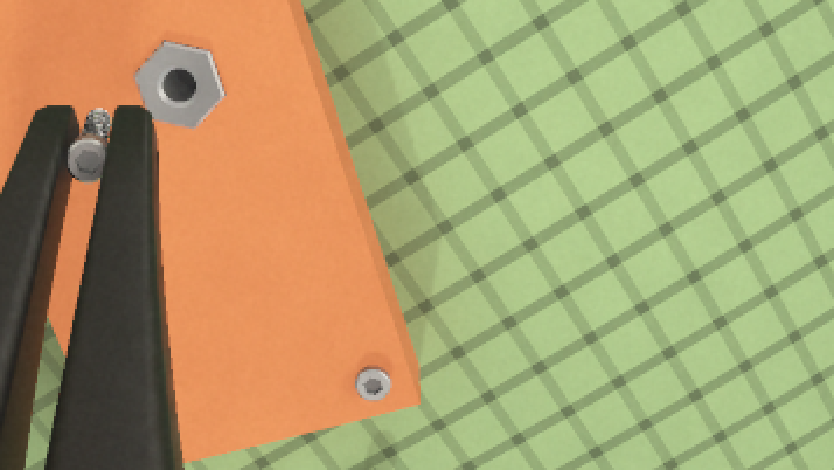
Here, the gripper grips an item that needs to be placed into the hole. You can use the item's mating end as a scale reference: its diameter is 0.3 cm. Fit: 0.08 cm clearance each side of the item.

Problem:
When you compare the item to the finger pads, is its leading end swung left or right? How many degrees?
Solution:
10° left
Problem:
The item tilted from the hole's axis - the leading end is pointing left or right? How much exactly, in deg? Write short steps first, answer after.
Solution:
Leading end at (98, 120)
10 mm back along its center line: (92, 143)
If it were straight, that would be at (76, 145)
The difference has a component of 16.0 px right
At about 9.06 px/mm, that's 16.0 / 9.06 = 1.8 mm
Its rear end leans asin(1.8 / 10) = 10° that way, so its leading end points left
Answer: 10° left
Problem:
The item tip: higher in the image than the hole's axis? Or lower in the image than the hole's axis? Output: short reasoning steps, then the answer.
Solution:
Leading end at (98, 120), hole at (178, 86)
Gap along the axis ≈ 24.5 mm
Pushed straight in, it lands at (141, 72)
Its miss has a component of 13.8 px toward the top of the picture
Scale that way ≈ 7.34 px/mm
Offset = 13.8 / 7.34 = 1.9 mm
Answer: Higher
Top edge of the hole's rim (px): (177, 69)
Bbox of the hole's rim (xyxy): [161, 69, 195, 103]
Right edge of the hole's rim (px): (195, 86)
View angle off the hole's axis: 17°
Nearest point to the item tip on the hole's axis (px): (141, 136)
